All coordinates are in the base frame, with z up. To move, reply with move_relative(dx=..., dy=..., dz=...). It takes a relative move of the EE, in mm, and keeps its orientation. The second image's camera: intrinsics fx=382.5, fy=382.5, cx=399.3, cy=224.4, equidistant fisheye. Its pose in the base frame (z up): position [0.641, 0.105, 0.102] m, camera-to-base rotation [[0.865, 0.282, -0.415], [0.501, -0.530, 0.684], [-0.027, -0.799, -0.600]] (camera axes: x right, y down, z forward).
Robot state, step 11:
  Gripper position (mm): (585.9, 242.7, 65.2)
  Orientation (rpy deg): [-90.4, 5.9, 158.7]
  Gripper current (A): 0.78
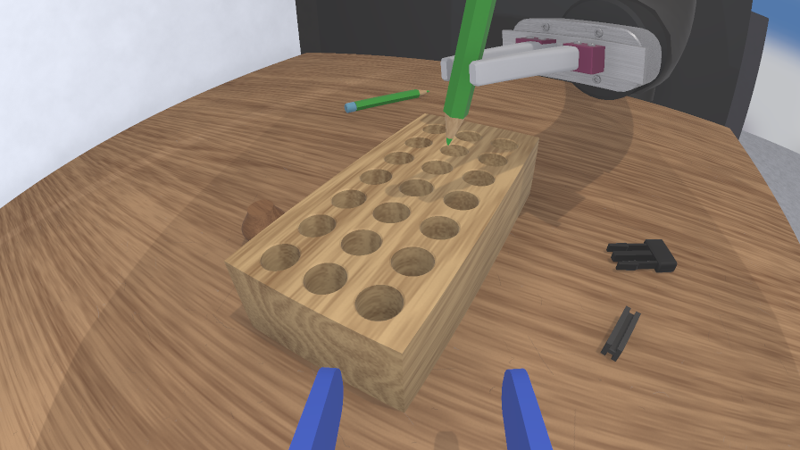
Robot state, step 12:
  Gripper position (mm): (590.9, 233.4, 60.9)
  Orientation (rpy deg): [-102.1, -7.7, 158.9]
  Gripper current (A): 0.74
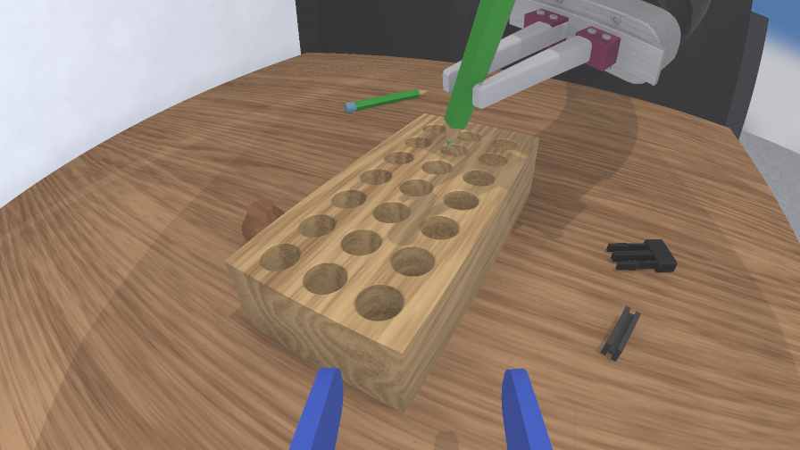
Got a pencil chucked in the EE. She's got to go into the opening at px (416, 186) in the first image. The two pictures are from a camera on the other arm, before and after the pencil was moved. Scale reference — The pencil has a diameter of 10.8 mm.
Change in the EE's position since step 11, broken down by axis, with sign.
(5.0, -9.3, -4.3)
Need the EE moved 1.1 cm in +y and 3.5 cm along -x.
move_relative(dx=-35.0, dy=11.0, dz=0.0)
